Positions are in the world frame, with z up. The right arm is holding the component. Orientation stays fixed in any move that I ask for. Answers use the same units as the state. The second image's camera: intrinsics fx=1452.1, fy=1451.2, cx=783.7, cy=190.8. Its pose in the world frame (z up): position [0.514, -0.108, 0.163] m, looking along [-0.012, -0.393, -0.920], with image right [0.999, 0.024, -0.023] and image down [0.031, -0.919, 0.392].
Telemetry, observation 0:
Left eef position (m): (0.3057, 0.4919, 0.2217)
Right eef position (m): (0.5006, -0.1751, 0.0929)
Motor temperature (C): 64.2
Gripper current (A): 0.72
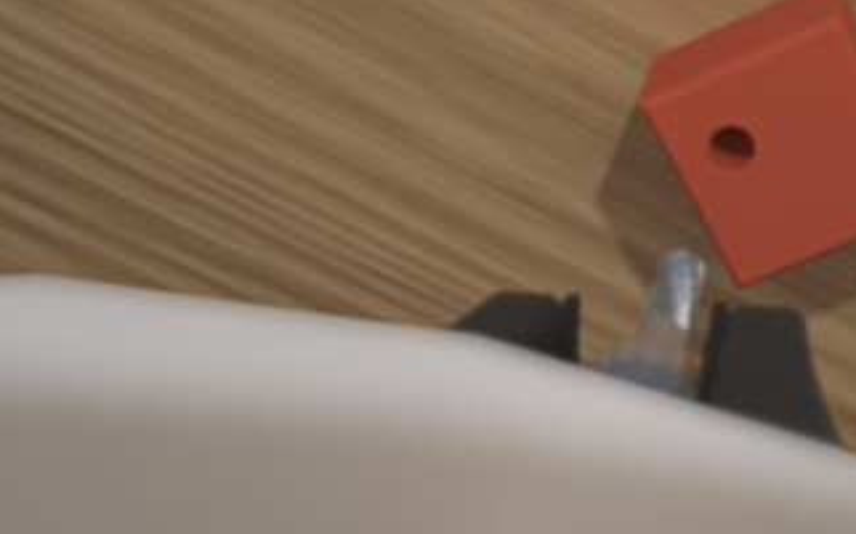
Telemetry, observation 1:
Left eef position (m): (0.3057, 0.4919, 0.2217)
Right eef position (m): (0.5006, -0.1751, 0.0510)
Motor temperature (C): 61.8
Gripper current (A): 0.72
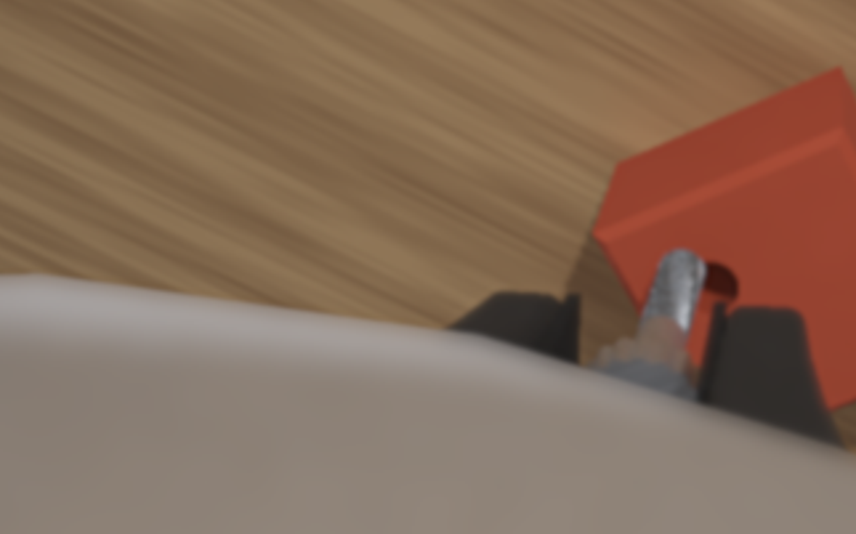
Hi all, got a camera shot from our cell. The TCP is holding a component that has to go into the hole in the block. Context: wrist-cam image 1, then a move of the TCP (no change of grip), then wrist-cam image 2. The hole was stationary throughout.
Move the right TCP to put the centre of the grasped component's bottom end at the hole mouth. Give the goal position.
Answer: (0.5036, -0.1774, 0.0507)
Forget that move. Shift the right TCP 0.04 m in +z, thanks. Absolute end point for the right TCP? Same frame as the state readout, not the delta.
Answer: (0.5006, -0.1751, 0.0910)
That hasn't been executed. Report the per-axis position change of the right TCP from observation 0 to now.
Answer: (0.0000, 0.0000, -0.0419)
